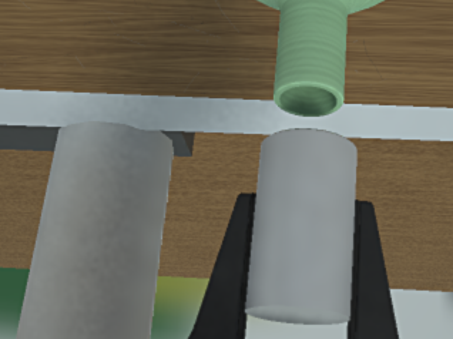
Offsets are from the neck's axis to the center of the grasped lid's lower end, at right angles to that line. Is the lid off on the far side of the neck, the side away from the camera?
Yes
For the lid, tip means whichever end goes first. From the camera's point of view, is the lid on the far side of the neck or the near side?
The far side
